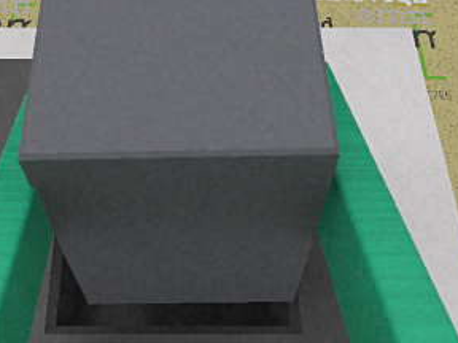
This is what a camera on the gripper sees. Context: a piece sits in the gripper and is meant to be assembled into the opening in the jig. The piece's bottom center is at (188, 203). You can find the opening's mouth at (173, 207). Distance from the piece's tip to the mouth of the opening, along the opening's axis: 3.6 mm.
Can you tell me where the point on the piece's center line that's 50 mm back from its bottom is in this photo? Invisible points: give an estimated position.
(181, 94)
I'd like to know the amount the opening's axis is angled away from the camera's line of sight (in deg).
21°
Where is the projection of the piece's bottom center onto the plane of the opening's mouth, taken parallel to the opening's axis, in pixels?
(188, 209)
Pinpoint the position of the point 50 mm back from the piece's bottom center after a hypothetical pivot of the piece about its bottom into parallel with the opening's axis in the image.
(194, 94)
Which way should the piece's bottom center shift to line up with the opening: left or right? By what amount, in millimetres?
Left, 3.6 mm
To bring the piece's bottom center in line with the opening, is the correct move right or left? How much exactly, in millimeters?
Left, 3.6 mm
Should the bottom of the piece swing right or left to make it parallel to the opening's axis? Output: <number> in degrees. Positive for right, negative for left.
-3
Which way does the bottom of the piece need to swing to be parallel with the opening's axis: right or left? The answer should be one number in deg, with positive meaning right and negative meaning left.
-3
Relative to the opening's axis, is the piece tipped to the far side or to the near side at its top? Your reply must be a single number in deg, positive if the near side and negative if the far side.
0
